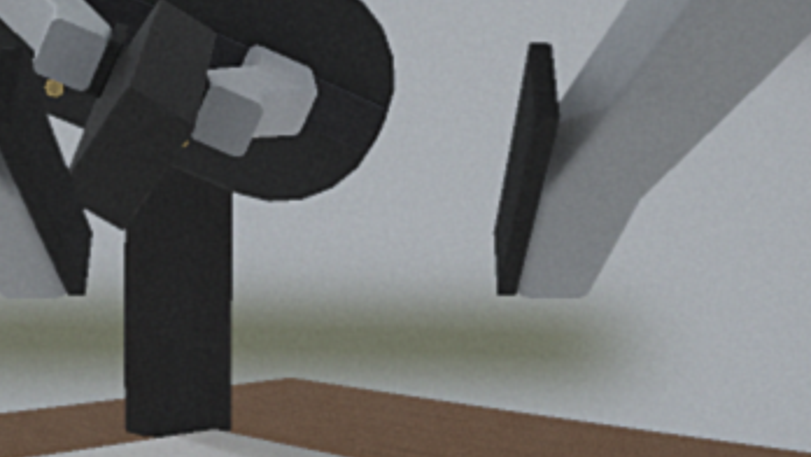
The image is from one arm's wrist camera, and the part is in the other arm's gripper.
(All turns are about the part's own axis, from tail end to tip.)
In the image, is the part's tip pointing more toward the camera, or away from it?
Toward
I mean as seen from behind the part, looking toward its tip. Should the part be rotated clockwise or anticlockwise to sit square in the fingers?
Clockwise
